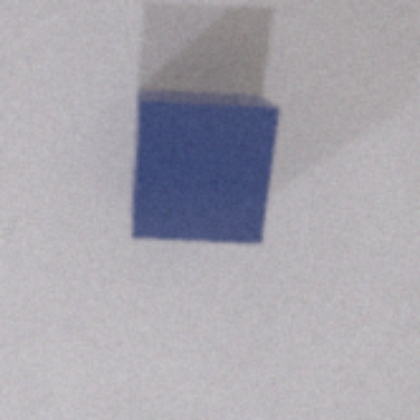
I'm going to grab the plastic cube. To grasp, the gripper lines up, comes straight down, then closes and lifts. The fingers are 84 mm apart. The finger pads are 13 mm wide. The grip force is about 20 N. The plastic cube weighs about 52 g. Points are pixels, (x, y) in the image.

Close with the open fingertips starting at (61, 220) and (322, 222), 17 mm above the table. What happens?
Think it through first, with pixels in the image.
Way in: clear.
The fingers overlap it by 22 mm from their tips.
Width at the pads: 38 mm
Once gripped, the pads press on it head-on.
Weight: about 52 g
Center of mass: (197, 163), 18 mm horizontally from the middle of where it's gripped
The pads can hold that.
Answer: It's held firmly, and lifts cleanly.
